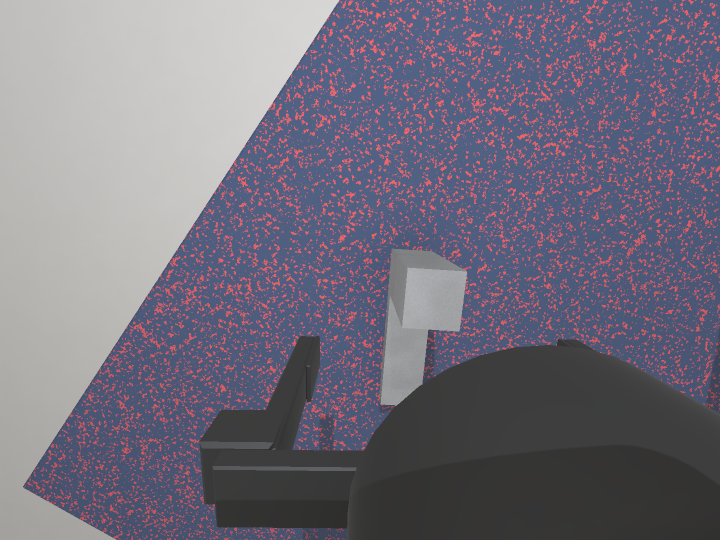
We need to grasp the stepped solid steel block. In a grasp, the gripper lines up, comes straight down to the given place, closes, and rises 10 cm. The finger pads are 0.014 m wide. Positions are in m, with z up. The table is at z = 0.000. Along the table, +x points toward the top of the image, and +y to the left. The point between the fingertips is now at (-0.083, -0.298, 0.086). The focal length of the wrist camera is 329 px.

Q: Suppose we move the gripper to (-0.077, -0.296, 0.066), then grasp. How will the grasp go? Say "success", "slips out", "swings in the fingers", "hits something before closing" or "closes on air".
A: success

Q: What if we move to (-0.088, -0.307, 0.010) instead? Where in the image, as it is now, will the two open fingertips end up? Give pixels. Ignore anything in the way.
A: (346, 309) and (501, 312)

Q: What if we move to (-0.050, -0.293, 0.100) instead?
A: (300, 286) and (572, 289)
